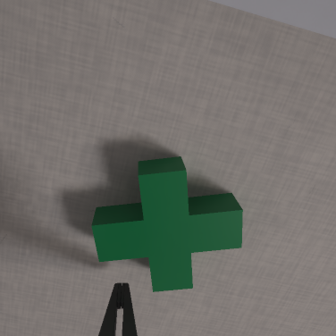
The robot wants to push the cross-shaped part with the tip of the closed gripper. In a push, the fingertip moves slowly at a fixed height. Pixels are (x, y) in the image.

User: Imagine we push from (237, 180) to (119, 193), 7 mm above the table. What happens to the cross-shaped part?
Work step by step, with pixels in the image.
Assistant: In the image, it goes mostly left.
The center of mass is at (166, 226).
The push's line passes above the center of mass.
Pushing left, above the center of mass, turns it counterclockwise.
Answer: It slides, and turns counterclockwise by about 50° (seen from above).
